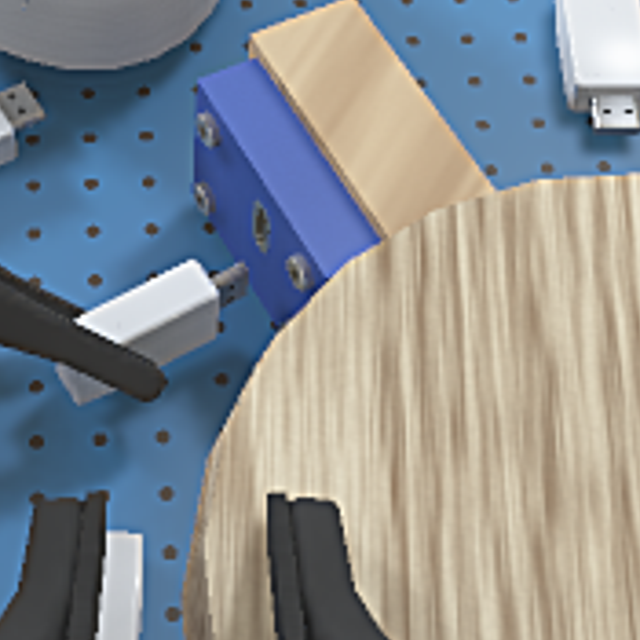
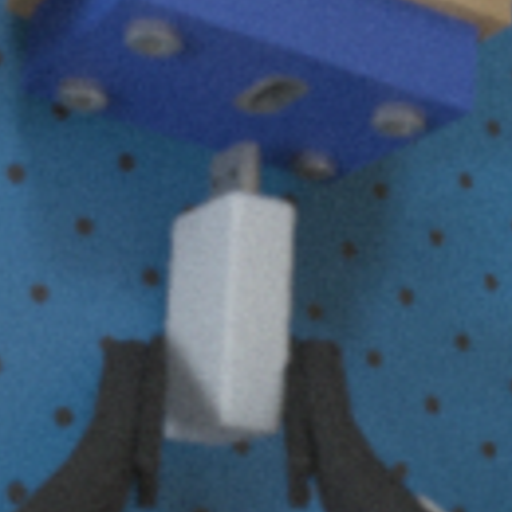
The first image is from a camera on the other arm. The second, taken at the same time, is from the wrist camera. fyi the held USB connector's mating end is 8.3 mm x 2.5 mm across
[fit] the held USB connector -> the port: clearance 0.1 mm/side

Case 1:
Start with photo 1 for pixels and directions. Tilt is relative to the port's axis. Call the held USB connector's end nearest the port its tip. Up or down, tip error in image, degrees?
Up 4°
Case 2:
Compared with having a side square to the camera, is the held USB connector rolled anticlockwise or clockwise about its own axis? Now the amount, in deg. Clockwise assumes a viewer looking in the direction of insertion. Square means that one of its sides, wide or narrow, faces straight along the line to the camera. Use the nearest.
Hard to tell from this view: somewhere between 1 degree clockwise and 31 degrees anticlockwise. I'd look again from closer, or from another side.
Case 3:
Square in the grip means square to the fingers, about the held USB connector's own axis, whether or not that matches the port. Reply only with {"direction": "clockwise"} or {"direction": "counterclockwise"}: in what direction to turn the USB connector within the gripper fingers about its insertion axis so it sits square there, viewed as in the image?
{"direction": "counterclockwise"}
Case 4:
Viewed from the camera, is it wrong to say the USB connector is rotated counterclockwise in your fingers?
Yes
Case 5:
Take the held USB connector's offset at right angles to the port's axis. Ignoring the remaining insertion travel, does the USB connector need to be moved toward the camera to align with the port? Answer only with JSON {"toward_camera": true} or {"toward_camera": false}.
{"toward_camera": true}
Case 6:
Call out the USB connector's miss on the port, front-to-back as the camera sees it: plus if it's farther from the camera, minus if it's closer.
+8 mm
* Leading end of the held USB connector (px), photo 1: (244,278)
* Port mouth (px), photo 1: (261,226)
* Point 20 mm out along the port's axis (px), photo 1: (141,275)
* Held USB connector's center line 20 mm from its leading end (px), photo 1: (133,335)
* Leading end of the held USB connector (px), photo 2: (236,151)
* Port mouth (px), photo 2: (271,95)
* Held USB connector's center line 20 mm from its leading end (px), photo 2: (226,327)
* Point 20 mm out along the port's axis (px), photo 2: (250,273)
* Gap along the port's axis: 3 mm
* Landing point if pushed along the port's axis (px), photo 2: (239,127)
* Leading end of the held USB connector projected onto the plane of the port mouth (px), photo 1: (262,271)
